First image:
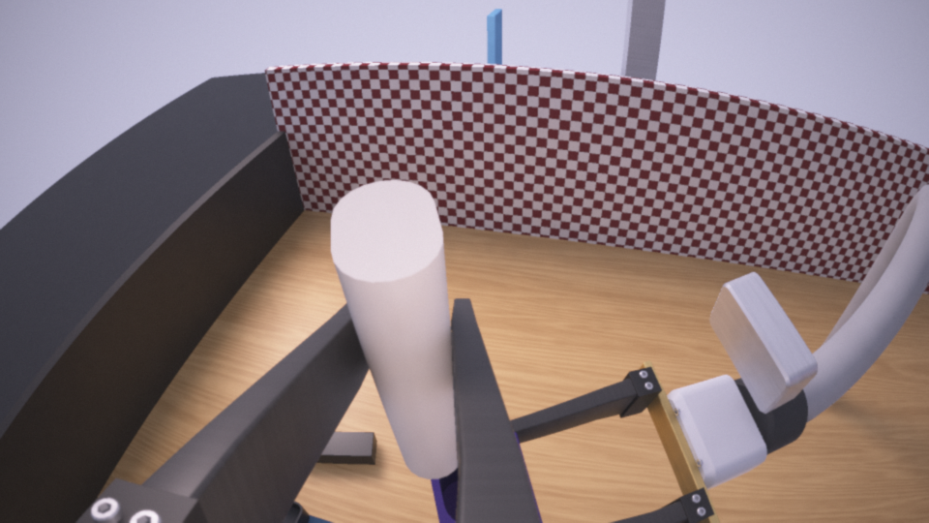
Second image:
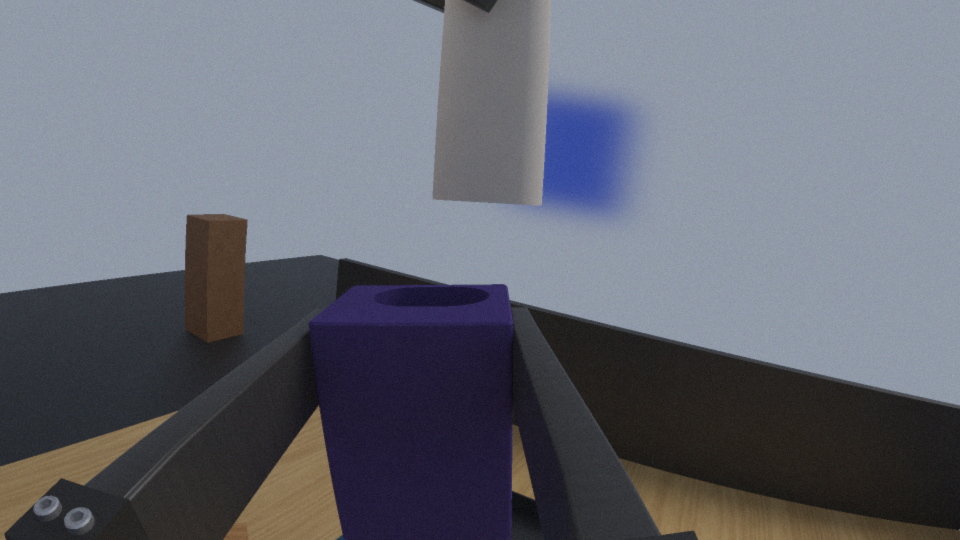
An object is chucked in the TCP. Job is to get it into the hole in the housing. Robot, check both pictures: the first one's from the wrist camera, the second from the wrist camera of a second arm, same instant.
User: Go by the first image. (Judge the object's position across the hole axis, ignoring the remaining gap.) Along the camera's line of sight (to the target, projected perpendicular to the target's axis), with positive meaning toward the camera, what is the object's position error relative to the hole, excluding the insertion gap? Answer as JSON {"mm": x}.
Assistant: {"mm": -16}
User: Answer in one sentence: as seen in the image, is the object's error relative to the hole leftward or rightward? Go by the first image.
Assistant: Its error is leftward.
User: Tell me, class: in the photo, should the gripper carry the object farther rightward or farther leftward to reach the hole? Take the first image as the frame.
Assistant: It should carry it farther rightward.
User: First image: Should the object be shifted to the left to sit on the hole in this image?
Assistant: No
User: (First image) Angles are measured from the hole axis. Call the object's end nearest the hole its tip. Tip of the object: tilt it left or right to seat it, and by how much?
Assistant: Left by 2°
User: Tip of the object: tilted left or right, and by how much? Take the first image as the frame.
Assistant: Right by 2°
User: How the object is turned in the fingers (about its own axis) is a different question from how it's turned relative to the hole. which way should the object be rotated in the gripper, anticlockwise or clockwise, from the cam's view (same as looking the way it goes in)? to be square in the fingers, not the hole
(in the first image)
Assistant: clockwise
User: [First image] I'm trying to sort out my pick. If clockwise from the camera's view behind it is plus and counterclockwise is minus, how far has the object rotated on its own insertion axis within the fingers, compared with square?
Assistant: -13°
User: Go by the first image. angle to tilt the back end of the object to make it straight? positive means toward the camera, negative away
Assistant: +4°
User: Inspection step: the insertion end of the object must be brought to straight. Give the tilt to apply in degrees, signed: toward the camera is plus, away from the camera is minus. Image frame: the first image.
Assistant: -4°
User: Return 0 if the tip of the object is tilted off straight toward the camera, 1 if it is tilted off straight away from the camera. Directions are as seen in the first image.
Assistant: 0
